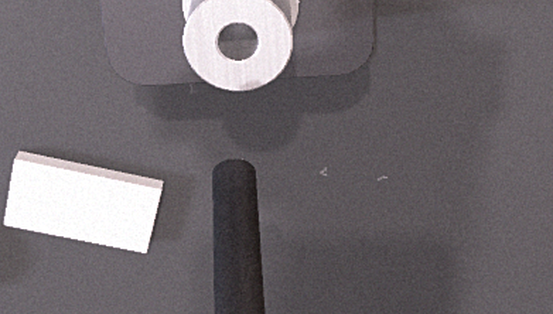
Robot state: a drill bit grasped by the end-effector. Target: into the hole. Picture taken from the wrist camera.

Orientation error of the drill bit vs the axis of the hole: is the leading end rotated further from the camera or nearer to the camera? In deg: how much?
17.5° nearer

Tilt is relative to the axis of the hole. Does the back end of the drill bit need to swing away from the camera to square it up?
No

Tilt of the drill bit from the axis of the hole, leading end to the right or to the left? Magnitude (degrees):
4.5° left

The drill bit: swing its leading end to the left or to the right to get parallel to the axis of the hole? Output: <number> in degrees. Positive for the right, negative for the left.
4.5

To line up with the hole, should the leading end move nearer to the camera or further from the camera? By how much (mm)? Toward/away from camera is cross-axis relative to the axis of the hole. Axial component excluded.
9.4 mm nearer

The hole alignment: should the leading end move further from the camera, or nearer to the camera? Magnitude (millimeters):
9.4 mm nearer

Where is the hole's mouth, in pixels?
(238, 42)

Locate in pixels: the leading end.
(233, 170)

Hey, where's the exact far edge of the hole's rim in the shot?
(236, 61)

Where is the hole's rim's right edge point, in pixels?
(258, 44)

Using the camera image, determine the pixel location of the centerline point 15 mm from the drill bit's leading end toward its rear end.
(236, 244)

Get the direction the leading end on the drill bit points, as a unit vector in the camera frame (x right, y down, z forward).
[-0.07, -0.64, 0.76]

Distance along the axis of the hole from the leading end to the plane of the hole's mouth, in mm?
32.2 mm

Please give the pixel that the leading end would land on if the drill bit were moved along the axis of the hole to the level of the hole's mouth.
(239, 85)
